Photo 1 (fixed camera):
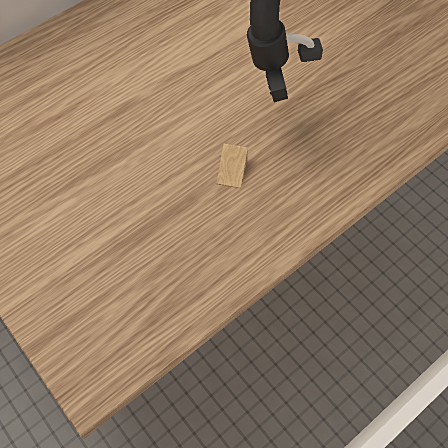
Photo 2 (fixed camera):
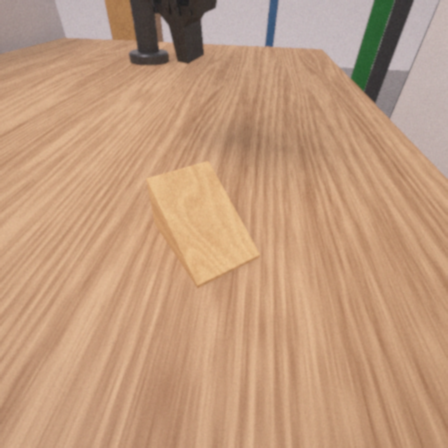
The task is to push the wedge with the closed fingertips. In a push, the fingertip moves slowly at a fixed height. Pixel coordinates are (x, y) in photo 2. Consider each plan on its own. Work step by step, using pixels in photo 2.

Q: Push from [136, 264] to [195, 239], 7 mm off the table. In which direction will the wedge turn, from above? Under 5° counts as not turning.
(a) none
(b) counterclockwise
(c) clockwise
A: Center of mass: [196, 217]
Looking along the push, its line passes 12 mm right of the center of mass.
Pushing on the right turns it counterclockwise.
Answer: b

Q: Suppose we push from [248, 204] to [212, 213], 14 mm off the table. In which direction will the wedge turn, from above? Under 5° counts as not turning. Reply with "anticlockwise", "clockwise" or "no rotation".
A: Center of mass: [196, 217]
Looking along the push, its line passes 1 mm right of the center of mass.
That leaves almost no lever to turn it.
Answer: no rotation
